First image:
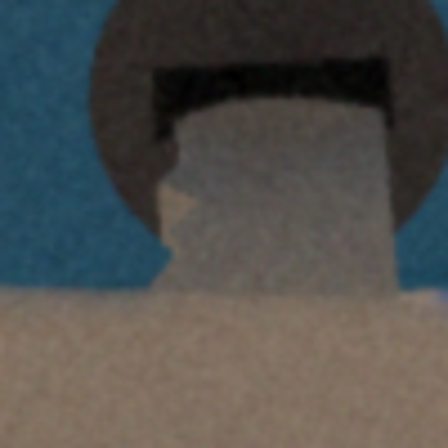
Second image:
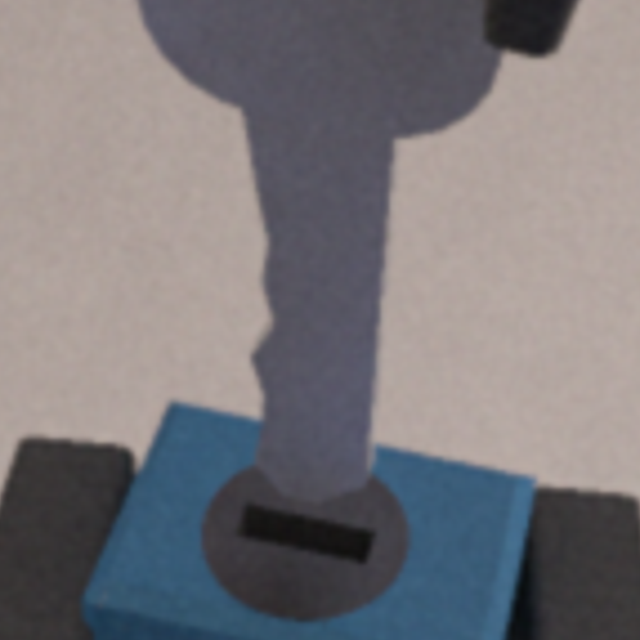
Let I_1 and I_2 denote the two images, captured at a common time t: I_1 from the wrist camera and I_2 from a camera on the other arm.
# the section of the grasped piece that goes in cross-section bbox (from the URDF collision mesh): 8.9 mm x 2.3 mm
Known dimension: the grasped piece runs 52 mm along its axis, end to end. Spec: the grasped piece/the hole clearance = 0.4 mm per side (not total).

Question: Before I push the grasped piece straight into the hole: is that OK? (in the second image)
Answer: Yes. It's lined up and straight, so push it straight in.
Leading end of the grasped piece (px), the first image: (266, 127)
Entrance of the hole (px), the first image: (273, 98)
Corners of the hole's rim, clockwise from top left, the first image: (150, 67), (391, 55), (395, 129), (155, 141)
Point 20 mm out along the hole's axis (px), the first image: (267, 217)
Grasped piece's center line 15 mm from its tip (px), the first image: (262, 220)
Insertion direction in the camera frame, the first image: [0.01, -0.29, 0.96]
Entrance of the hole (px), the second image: (305, 533)
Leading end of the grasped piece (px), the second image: (304, 487)
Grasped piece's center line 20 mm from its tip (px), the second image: (313, 279)
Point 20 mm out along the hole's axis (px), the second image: (313, 339)
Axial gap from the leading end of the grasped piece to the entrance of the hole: 5.3 mm
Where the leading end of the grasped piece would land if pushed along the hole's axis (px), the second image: (302, 533)
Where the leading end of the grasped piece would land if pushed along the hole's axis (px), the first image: (268, 99)
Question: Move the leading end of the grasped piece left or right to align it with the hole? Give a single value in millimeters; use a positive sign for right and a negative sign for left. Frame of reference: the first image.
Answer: 0.2
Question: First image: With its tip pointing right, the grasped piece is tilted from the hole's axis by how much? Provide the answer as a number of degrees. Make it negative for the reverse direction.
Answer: 0
